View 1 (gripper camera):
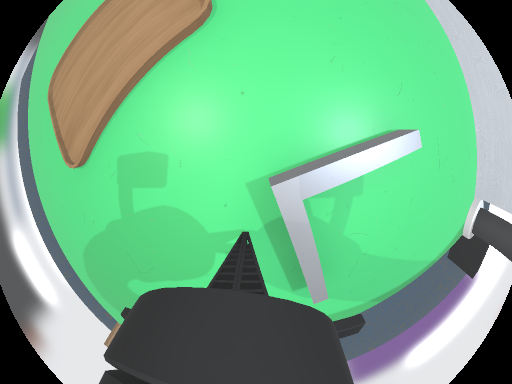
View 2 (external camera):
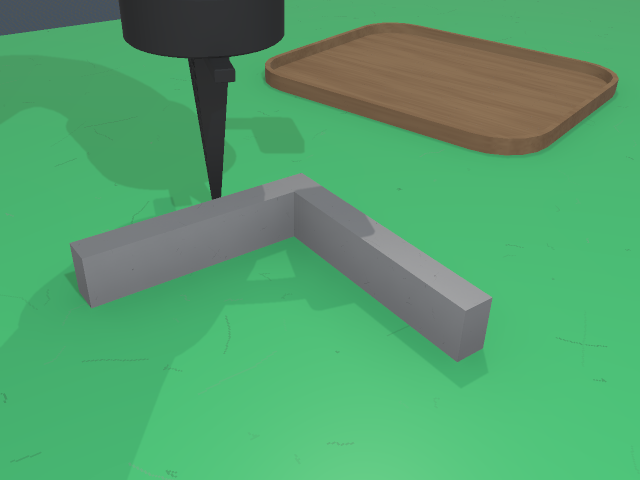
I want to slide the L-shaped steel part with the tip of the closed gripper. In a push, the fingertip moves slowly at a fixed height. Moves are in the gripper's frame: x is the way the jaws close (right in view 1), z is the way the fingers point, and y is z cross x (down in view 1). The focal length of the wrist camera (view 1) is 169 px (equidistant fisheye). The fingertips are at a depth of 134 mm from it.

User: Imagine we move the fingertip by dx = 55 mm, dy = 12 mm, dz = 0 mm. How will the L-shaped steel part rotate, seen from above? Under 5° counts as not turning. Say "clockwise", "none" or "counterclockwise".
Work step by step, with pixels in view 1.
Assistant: The push goes from (245, 233) to (310, 242).
In view 1, it goes mostly right.
The center of mass is at (335, 206). Projected to the push's height, it's at (331, 202).
The push's line passes below the center of mass.
Pushing right, below the center of mass, turns it counterclockwise.
Answer: counterclockwise
